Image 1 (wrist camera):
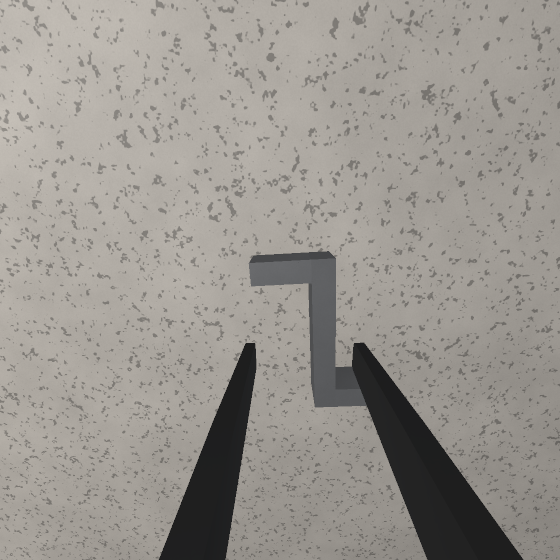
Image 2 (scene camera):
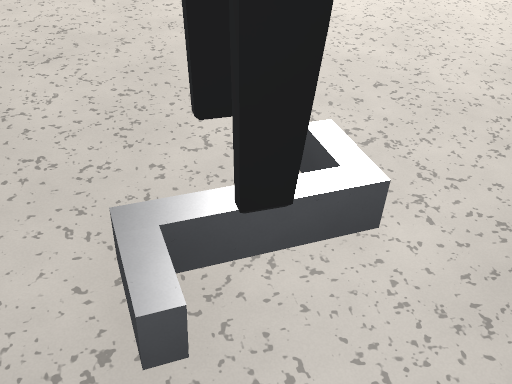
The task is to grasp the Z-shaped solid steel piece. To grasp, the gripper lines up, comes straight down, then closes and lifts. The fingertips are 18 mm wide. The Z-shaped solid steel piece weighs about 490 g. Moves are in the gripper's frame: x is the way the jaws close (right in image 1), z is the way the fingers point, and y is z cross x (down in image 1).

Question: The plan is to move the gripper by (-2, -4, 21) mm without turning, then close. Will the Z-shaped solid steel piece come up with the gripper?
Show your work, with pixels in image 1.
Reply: Open fingertips: (256, 332) and (342, 331)
Their height above the table: 12 mm
Way in: clear.
The fingers overlap it by 13 mm from their tips.
Width at the pads: 14 mm
Once gripped, the pads press on it head-on.
Weight: about 490 g
Center of mass: (321, 330), 1 mm horizontally from the middle of where it's gripped
The pads can hold that.
Answer: Yes.

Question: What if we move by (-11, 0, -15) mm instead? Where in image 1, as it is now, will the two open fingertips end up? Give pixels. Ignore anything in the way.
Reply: (233, 369) and (339, 369)

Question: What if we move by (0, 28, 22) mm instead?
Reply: (261, 370) and (342, 370)

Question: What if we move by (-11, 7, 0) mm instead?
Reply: (239, 364) and (334, 364)

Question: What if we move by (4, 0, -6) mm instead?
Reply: (261, 360) and (362, 360)

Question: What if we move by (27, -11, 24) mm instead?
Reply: (298, 320) and (384, 320)
